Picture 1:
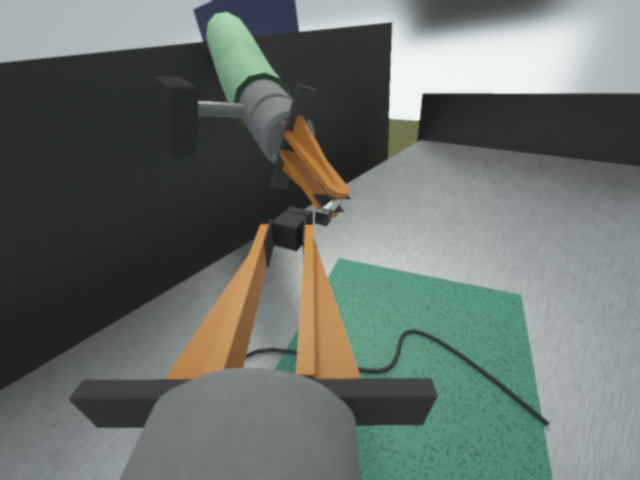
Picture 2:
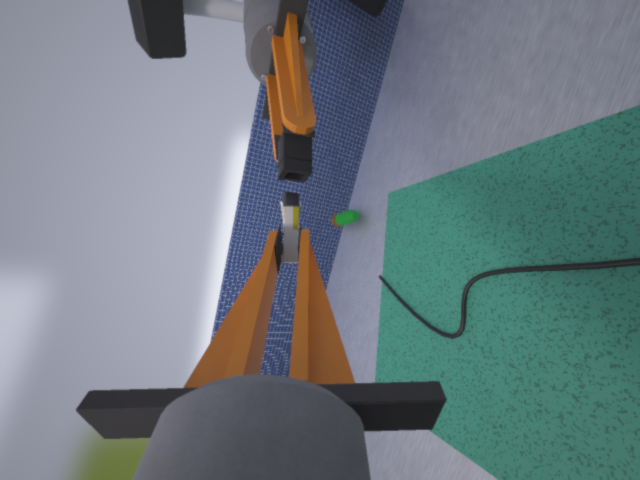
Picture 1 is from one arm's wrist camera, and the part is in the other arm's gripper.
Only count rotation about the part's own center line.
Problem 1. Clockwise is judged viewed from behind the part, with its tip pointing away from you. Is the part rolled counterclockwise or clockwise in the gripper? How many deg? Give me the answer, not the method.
clockwise, 14.8°
